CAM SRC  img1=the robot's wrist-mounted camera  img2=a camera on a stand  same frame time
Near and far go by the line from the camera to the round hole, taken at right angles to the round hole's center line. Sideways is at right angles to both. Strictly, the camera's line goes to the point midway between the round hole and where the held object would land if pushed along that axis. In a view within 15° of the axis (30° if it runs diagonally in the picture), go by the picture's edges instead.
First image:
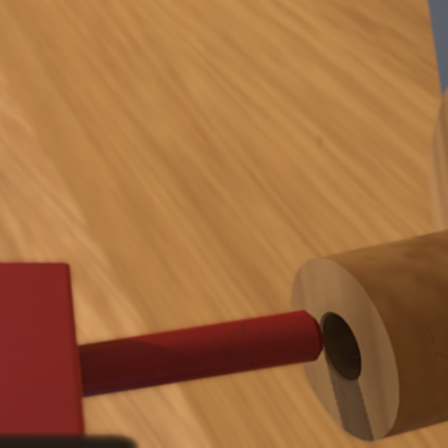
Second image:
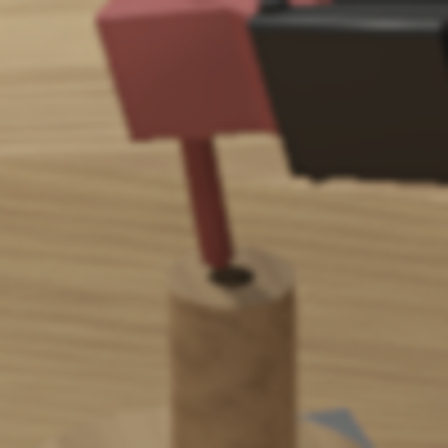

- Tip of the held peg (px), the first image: (315, 334)
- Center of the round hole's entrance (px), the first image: (339, 347)
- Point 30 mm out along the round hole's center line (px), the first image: (62, 414)
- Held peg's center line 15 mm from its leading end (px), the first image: (175, 356)
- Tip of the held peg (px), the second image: (219, 262)
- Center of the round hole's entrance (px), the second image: (231, 276)
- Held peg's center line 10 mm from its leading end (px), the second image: (208, 202)
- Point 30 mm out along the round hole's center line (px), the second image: (228, 88)
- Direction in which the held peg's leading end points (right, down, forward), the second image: [0.19, 0.88, 0.43]
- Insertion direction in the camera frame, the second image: [0.05, 0.90, 0.43]
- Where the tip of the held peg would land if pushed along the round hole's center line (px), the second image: (219, 273)
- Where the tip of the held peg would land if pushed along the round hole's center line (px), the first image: (329, 330)

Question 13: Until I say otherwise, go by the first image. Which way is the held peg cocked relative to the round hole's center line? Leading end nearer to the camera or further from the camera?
Nearer

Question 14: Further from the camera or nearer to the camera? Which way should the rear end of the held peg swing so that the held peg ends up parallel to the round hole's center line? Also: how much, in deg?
7° nearer

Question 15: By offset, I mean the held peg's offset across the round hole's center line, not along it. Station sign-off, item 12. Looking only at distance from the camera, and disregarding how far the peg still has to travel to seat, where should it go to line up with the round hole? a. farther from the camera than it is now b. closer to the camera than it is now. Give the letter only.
b

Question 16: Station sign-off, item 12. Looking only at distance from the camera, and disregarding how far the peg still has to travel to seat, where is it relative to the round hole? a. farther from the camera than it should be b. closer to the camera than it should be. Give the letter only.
a

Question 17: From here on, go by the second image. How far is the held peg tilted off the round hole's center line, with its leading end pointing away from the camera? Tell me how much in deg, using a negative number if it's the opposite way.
+1
